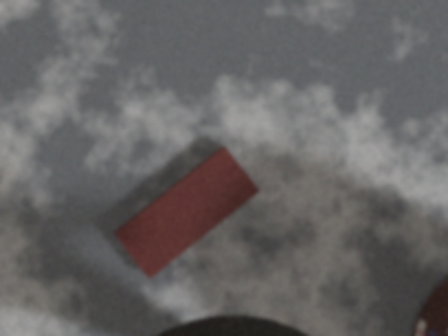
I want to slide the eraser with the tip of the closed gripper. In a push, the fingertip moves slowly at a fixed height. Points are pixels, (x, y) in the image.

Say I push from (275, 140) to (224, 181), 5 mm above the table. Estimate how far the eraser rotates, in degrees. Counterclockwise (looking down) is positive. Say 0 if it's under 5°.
0
